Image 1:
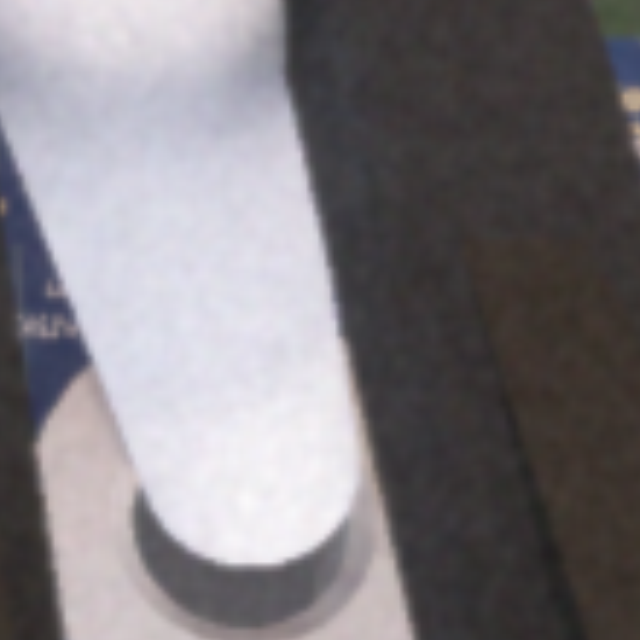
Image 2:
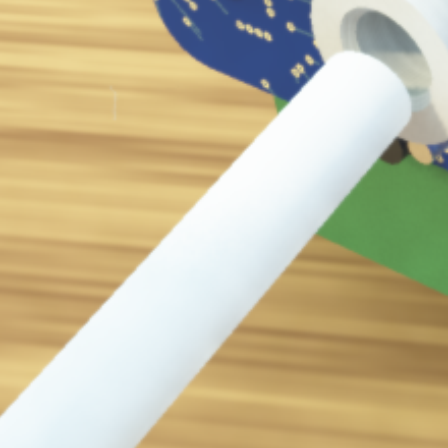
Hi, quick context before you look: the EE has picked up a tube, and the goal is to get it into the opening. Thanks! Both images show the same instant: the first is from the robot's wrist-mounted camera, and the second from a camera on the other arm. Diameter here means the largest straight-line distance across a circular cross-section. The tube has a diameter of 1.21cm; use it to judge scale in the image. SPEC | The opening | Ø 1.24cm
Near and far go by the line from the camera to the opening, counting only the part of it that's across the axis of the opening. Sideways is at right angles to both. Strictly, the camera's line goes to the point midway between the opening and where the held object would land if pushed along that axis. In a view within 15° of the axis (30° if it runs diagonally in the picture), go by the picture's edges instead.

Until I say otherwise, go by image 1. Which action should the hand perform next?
Tilt the tube's tail end 11° right, pivoting on its leading end. Shift the tube 2.4 mm down in the image. Then guide it straight in.
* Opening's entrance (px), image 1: [243, 517]
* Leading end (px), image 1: [249, 461]
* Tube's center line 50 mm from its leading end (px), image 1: [174, 193]
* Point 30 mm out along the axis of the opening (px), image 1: [319, 385]
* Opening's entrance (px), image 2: [386, 60]
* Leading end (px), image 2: [368, 92]
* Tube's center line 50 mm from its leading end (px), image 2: [111, 384]
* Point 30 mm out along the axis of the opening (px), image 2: [204, 202]
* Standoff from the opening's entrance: 3.8 mm
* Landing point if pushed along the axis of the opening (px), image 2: [389, 75]
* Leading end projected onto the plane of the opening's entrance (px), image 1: [240, 476]
